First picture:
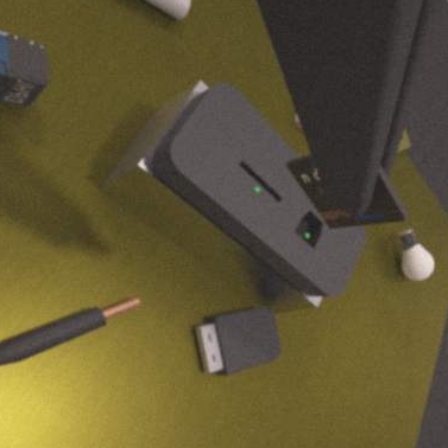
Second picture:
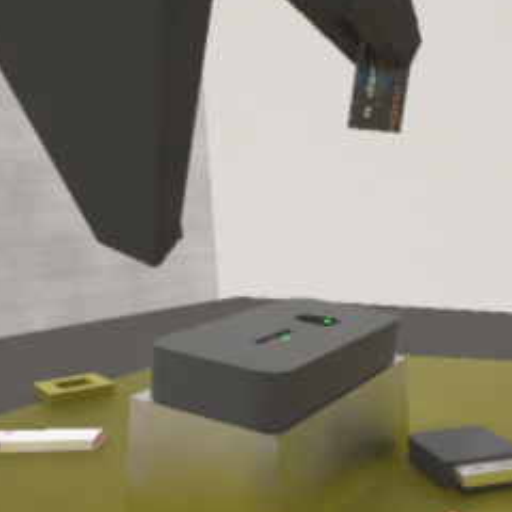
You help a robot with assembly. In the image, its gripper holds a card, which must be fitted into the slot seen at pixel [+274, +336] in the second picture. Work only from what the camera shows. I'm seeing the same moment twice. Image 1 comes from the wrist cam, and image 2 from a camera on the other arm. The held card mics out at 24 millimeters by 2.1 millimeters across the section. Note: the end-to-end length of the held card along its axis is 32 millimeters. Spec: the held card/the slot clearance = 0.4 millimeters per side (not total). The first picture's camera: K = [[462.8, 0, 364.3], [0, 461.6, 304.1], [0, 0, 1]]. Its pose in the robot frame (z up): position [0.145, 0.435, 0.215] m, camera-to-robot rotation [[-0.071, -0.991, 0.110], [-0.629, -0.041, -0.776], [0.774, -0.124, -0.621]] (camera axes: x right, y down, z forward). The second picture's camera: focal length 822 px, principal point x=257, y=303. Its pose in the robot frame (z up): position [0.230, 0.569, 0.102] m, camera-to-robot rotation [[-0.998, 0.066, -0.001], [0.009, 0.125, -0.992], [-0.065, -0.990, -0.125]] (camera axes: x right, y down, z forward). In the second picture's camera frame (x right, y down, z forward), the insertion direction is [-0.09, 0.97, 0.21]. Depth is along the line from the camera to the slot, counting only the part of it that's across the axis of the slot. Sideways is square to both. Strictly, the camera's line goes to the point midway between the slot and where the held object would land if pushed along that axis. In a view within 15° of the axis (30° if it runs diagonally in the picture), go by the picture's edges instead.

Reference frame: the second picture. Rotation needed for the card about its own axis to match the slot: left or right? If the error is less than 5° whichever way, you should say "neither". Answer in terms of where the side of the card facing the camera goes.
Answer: Right

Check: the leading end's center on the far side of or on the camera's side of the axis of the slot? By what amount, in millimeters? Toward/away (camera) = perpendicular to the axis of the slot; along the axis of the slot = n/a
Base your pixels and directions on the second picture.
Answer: 24 mm to the camera's side

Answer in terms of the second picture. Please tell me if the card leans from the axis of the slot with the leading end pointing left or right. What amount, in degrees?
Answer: 2° left
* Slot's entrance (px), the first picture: x=261, y=182
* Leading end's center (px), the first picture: x=310, y=196
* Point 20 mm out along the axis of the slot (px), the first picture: x=288, y=174
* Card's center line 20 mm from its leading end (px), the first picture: x=354, y=187
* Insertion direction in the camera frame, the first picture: [-0.72, -0.02, 0.69]
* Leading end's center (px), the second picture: x=374, y=131
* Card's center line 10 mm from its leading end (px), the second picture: x=380, y=94
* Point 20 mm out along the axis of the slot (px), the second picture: x=279, y=275
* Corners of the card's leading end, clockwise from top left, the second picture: x=346, y=128, x=394, y=132, x=400, y=133, x=353, y=129
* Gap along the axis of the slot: 67 mm
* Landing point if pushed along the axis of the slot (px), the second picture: x=348, y=364
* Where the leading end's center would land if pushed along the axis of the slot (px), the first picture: x=203, y=219
